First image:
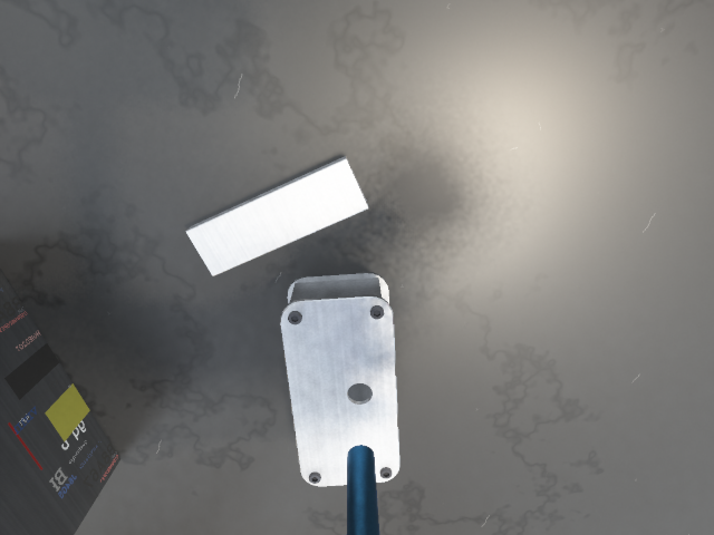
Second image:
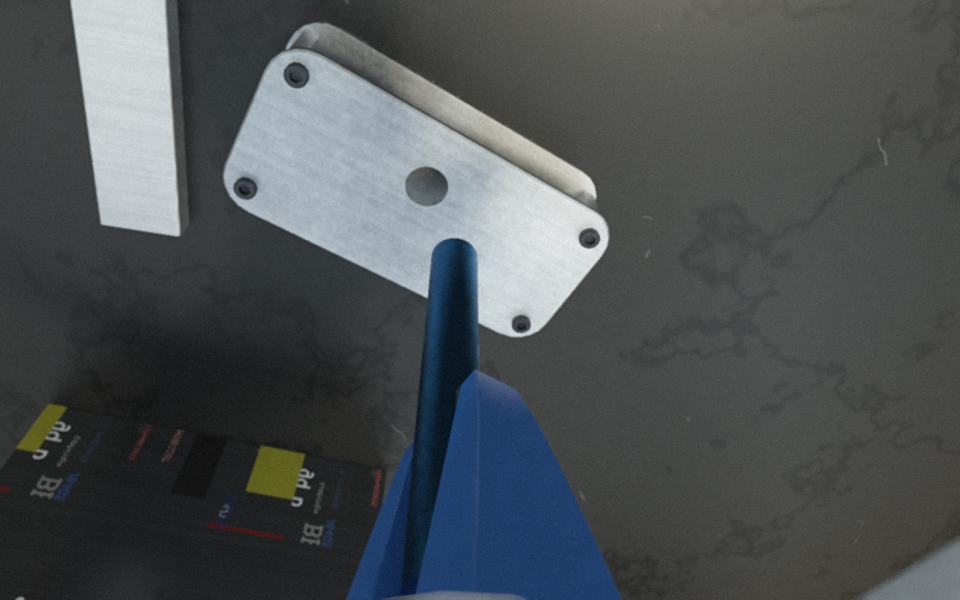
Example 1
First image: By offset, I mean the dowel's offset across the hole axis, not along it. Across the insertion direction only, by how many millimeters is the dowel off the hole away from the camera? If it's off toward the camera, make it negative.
+7.6 mm
